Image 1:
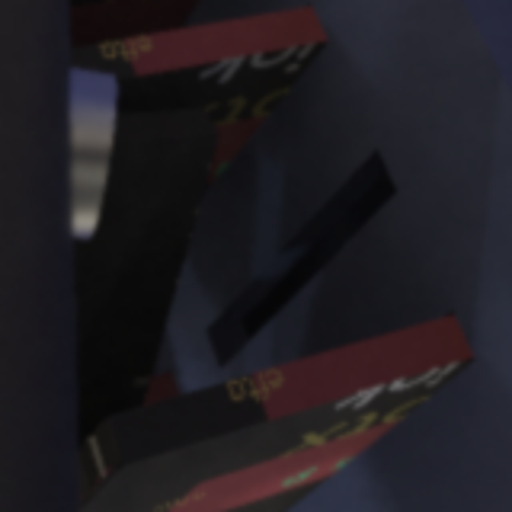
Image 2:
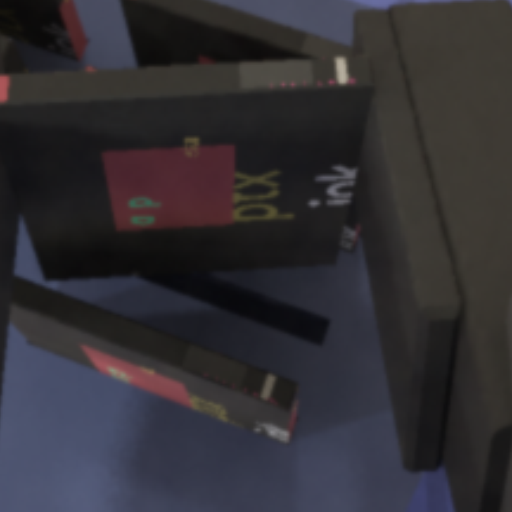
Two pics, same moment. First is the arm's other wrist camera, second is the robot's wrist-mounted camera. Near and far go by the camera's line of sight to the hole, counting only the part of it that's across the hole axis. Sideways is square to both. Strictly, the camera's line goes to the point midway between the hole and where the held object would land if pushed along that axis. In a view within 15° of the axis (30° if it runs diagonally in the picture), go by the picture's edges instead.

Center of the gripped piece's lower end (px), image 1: (164, 300)
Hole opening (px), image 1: (292, 267)
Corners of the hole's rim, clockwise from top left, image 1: (377, 147), (397, 192), (220, 370), (205, 330)
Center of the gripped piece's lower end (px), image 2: (190, 261)
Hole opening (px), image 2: (196, 284)
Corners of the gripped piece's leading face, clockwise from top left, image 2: (45, 258), (333, 241), (335, 265), (45, 282)
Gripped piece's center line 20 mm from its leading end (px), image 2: (184, 160)
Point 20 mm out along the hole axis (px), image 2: (180, 224)
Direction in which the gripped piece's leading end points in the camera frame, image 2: [-0.01, 0.53, 0.85]
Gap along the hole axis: 8.3 mm
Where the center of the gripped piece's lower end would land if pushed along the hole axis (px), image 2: (196, 284)
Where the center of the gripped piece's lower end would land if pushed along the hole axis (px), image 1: (292, 267)
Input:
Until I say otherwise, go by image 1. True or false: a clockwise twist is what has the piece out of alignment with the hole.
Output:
False
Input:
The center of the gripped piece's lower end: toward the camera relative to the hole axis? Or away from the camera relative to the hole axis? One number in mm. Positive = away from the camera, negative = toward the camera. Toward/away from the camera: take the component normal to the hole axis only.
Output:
0.0
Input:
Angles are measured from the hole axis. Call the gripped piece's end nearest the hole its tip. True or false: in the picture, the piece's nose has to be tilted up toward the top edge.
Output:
True
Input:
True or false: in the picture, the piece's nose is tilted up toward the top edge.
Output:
False
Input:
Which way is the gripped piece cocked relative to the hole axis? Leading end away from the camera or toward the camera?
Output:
Toward
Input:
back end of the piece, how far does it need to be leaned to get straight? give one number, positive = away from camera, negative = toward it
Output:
-2°
